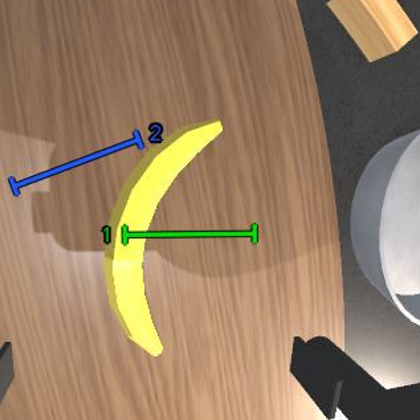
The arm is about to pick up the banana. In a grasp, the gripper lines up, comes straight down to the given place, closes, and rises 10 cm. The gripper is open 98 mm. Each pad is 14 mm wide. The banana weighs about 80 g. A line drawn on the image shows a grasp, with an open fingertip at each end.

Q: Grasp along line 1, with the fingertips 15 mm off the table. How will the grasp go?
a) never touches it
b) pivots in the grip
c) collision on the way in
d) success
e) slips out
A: c
